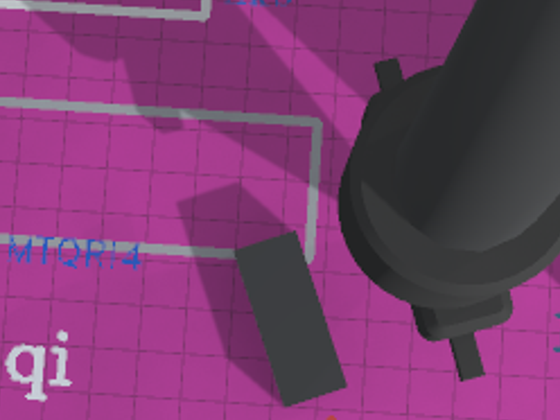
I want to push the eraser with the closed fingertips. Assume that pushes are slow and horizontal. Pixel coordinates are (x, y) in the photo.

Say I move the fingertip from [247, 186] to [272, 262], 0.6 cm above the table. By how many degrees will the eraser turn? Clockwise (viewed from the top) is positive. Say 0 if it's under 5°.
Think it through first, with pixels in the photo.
In the photo, it goes mostly down.
The center of mass is at [290, 319].
The push's line passes through the center of mass.
Pushing down, through the center of mass, slides it with almost no turn.
Answer: 0
